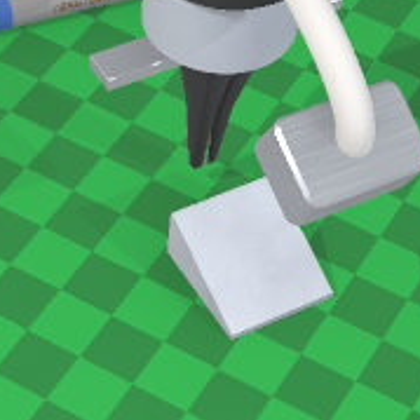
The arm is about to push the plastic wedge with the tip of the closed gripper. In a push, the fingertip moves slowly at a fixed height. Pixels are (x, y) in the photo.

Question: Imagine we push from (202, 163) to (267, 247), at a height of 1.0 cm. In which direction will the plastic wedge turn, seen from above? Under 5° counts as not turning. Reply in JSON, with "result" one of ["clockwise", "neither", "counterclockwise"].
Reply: {"result": "clockwise"}
